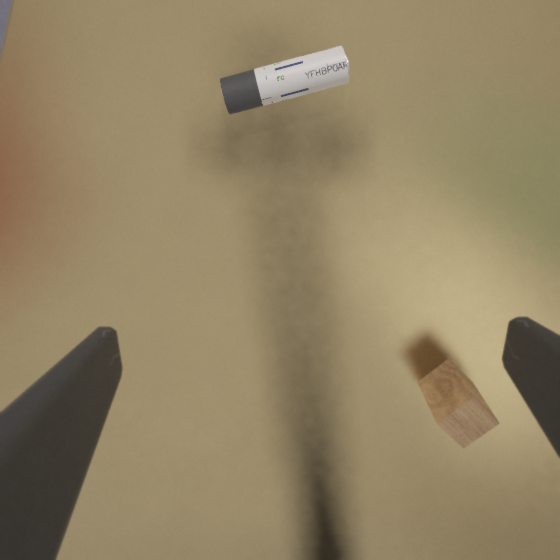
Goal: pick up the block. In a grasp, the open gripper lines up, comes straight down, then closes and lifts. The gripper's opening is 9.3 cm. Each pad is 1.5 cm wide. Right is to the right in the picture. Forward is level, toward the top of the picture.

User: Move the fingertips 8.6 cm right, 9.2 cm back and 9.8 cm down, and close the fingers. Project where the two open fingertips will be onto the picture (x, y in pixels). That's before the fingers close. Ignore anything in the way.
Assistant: (371, 403) and (556, 398)

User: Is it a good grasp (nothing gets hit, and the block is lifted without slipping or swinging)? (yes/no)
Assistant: yes
